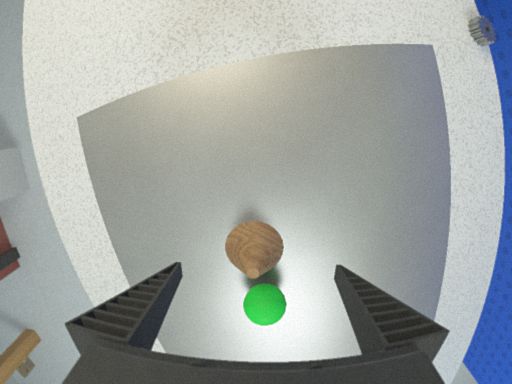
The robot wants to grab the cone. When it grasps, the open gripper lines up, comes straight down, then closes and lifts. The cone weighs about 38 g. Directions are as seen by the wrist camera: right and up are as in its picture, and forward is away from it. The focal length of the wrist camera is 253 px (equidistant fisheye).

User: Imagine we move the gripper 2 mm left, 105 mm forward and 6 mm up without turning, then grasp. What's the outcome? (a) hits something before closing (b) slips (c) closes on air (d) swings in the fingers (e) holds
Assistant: c

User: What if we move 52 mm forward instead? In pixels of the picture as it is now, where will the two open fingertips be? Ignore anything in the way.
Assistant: [201, 249] and [314, 251]

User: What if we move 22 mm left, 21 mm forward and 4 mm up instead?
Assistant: [159, 251] and [290, 257]

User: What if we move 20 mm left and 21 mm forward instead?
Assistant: [161, 258] and [293, 264]

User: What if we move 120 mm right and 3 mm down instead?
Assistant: [387, 269] and [478, 256]

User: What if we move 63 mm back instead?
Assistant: [131, 321] and [388, 325]

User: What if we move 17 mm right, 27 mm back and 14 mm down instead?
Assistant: [203, 315] and [380, 310]

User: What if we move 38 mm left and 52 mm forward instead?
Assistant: [154, 246] and [263, 252]

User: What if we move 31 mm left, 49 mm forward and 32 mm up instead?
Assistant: [160, 207] and [274, 209]
